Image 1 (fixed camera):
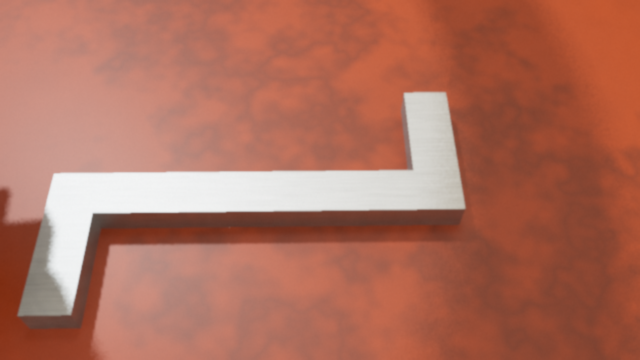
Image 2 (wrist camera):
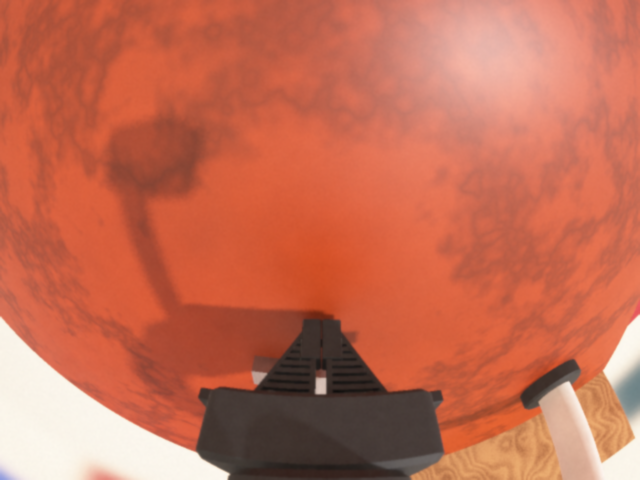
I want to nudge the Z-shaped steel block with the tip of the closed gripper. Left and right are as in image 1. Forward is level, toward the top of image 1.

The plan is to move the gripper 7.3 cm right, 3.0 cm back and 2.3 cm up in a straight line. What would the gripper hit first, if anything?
Nothing
